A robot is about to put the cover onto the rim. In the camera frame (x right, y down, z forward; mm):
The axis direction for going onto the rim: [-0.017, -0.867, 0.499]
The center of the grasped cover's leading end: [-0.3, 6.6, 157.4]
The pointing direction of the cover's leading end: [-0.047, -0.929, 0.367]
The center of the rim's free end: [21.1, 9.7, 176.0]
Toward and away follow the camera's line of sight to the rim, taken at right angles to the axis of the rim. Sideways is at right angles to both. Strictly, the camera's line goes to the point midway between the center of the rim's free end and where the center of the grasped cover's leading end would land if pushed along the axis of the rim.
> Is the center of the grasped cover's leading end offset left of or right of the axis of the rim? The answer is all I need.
Left
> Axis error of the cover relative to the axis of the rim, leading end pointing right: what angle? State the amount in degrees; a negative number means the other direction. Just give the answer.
-1.1
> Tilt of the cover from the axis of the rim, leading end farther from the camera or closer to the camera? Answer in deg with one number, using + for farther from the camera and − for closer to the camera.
-8.5
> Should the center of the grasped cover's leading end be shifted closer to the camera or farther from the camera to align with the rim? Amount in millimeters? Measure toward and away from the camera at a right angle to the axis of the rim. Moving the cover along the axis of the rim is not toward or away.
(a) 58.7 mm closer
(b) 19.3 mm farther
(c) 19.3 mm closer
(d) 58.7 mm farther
b
